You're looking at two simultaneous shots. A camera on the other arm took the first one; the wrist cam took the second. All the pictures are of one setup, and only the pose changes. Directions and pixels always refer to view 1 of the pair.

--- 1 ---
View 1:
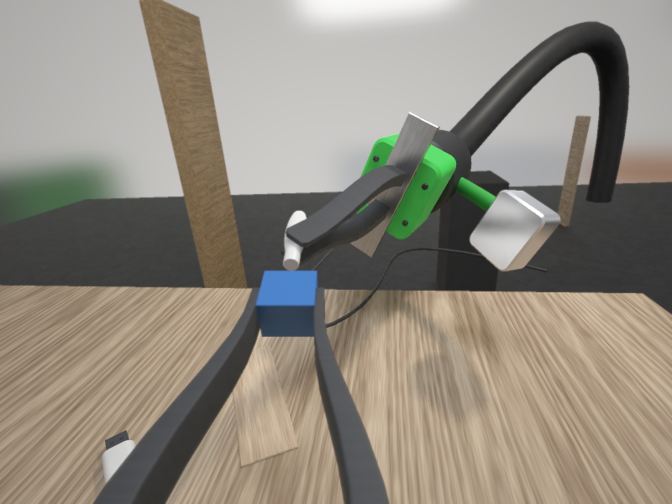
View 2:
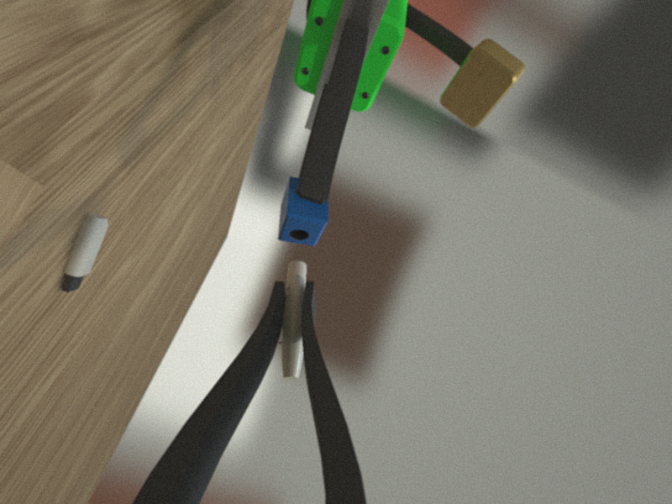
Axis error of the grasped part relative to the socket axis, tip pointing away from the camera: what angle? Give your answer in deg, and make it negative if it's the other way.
0.0

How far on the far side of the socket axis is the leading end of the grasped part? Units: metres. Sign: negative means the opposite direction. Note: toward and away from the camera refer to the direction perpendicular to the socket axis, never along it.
0.0000

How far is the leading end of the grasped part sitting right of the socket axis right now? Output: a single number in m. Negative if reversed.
0.0000

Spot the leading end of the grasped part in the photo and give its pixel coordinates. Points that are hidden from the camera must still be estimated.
(290, 264)

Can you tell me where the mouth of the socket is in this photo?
(287, 286)

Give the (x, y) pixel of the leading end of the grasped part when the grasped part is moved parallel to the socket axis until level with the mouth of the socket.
(287, 286)

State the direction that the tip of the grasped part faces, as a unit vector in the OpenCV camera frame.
[0.00, 0.59, -0.81]

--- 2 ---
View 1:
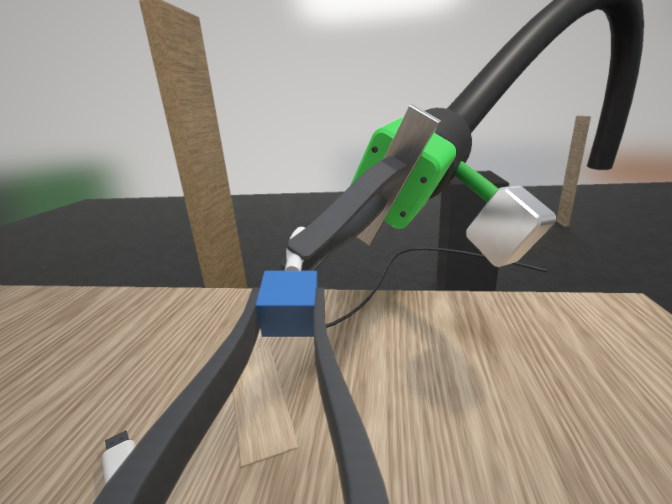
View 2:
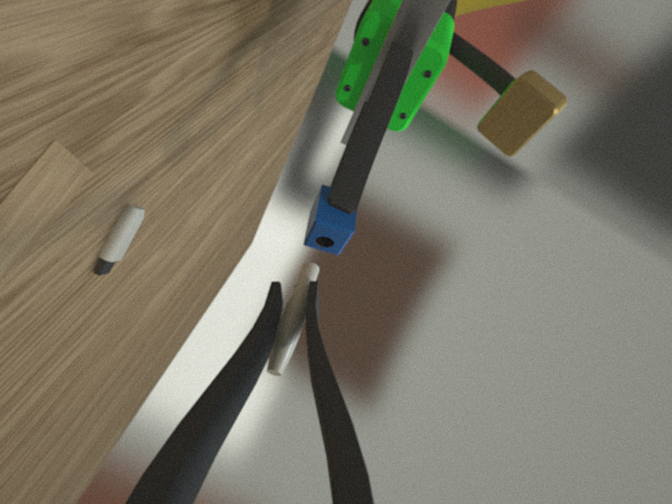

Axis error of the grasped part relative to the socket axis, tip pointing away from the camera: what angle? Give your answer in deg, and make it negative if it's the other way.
-7.5

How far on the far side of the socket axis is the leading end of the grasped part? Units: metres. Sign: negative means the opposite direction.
0.0041

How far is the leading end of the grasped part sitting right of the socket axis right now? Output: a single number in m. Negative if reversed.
0.0012

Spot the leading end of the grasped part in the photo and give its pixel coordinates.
(292, 272)

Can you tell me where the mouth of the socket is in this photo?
(287, 286)

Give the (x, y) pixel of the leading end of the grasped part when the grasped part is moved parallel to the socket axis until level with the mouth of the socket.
(289, 293)

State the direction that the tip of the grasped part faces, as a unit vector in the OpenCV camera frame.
[-0.01, 0.48, -0.88]

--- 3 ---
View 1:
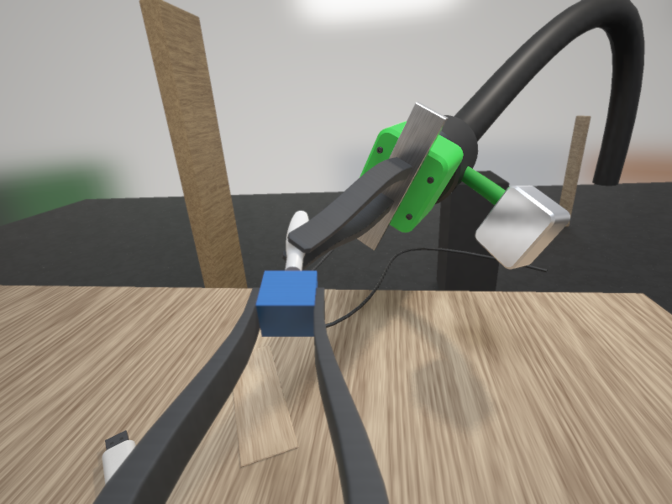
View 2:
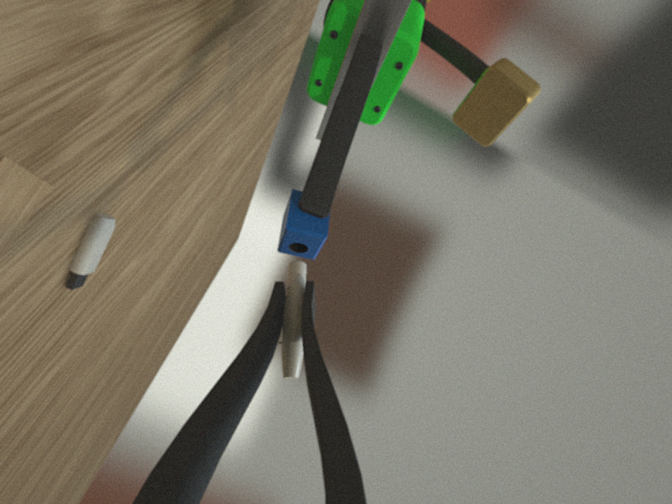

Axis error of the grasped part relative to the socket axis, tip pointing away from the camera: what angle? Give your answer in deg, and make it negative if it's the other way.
3.8

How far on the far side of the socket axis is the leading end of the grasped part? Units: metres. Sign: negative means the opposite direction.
-0.0006

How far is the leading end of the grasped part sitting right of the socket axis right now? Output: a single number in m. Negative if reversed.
0.0016

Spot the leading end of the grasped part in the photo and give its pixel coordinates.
(293, 272)

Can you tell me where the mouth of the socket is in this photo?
(287, 286)

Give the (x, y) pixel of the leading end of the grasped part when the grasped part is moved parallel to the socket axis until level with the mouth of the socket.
(291, 285)

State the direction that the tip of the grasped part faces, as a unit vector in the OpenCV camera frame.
[0.00, 0.65, -0.76]
